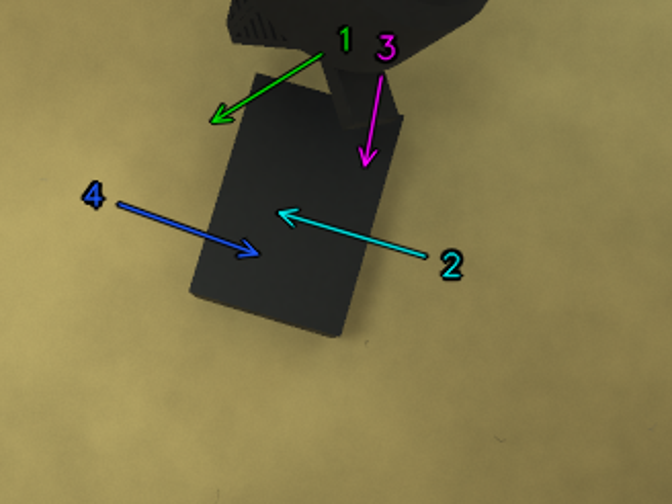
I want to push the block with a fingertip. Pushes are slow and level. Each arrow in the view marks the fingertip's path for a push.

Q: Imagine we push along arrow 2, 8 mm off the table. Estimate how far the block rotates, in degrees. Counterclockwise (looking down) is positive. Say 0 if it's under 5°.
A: 0
